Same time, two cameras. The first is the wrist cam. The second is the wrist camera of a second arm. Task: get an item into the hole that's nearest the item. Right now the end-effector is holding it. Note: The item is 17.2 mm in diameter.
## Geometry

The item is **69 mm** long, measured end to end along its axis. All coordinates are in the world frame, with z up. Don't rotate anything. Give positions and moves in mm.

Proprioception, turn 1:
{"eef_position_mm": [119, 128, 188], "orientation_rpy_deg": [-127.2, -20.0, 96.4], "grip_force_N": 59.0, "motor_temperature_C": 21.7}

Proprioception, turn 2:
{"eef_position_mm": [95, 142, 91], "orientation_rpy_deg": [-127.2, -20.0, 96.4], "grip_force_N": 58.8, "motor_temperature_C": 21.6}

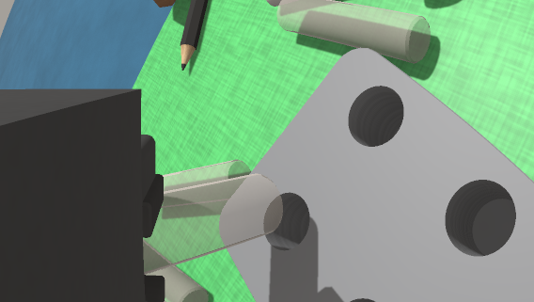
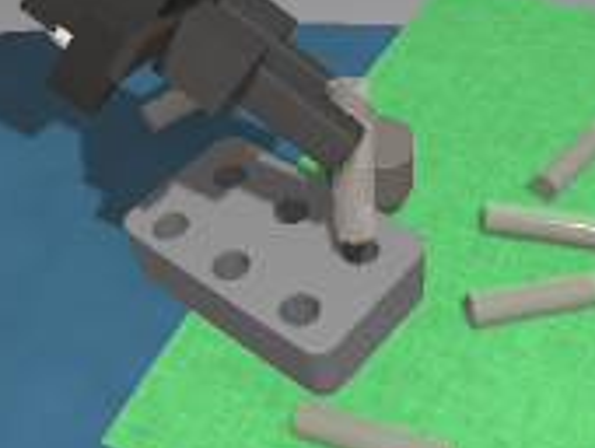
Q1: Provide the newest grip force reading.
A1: 58.8 N
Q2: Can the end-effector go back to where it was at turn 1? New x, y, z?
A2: [119, 128, 188]
